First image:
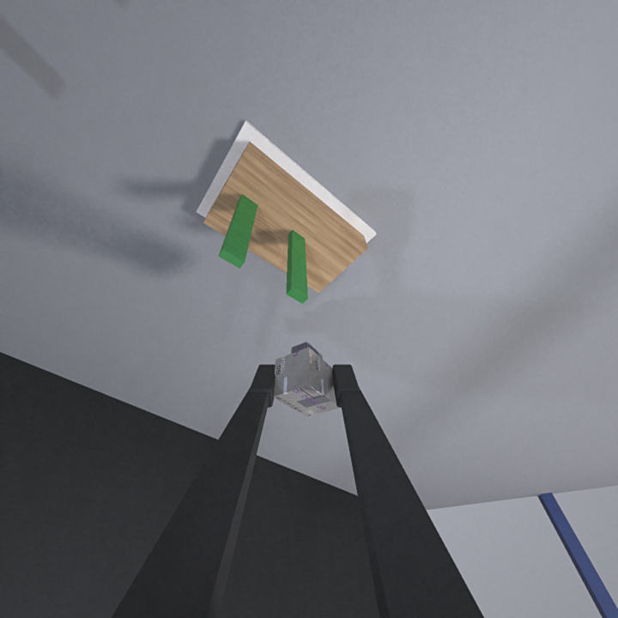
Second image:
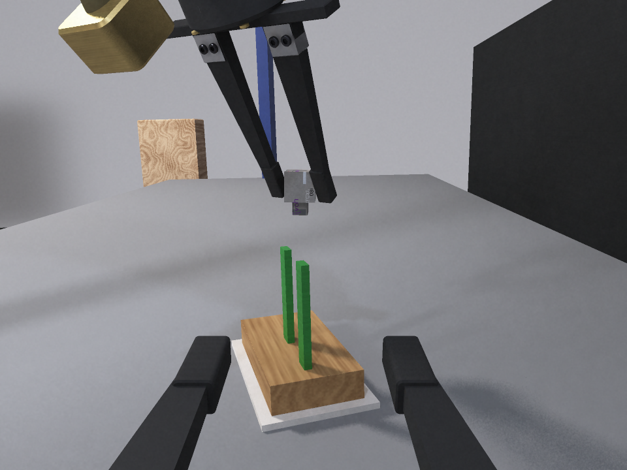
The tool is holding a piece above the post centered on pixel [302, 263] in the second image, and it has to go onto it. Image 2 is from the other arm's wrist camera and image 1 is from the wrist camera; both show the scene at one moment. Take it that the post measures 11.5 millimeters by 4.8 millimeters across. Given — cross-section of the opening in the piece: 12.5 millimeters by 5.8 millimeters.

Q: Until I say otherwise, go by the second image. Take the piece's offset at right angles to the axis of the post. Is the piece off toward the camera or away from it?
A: away
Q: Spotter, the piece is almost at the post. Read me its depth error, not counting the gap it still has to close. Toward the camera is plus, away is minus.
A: -61.3 mm
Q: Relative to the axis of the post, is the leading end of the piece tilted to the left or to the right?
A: Left
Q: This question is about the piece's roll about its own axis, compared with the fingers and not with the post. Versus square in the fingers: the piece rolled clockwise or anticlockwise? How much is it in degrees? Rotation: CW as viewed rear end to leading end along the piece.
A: Anticlockwise, 32°
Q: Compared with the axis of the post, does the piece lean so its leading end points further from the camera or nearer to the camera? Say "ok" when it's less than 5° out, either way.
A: ok
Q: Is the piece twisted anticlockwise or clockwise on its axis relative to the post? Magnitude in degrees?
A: Clockwise, 19°
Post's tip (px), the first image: [231, 259]
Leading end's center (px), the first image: [307, 351]
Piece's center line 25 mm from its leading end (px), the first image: [308, 393]
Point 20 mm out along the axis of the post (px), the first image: [223, 286]
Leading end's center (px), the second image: [300, 213]
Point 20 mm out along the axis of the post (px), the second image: [301, 229]
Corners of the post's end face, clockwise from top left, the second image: [295, 261], [303, 260], [309, 265], [301, 265]
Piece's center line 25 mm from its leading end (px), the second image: [300, 177]
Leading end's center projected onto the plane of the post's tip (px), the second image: [301, 240]
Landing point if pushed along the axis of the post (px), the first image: [306, 326]
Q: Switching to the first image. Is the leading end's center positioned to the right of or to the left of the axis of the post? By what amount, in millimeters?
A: Right, 42.7 mm
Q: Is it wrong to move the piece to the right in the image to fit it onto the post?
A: Yes
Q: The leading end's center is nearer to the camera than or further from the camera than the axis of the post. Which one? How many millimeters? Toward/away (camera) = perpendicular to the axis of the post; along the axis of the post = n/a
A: Further, 44.0 mm
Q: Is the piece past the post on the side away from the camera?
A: Yes
